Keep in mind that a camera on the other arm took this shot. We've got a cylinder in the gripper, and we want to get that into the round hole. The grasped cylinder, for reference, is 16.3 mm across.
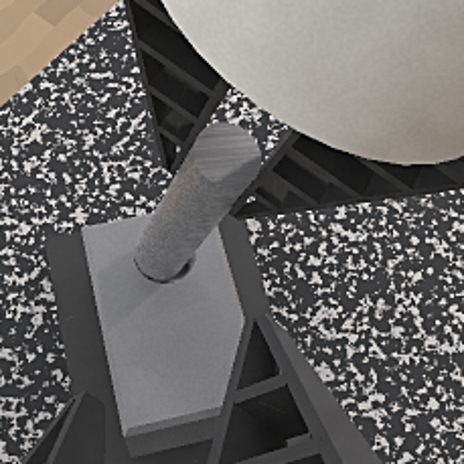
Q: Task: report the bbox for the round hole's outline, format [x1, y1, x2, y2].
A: [138, 232, 191, 279]

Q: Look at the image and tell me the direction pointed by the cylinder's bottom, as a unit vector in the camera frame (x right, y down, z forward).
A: [-0.27, 0.27, 0.93]

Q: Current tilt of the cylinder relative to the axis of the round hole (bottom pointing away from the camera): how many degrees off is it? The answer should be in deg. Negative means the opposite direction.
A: 9

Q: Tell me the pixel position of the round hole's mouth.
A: (165, 255)

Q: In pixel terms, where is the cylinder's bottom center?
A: (159, 254)

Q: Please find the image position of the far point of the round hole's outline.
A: (163, 232)

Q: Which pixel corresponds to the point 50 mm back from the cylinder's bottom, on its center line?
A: (200, 195)

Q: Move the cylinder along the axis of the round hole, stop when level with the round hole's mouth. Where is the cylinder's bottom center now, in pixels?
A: (160, 259)

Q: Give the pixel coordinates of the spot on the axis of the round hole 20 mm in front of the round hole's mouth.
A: (162, 225)
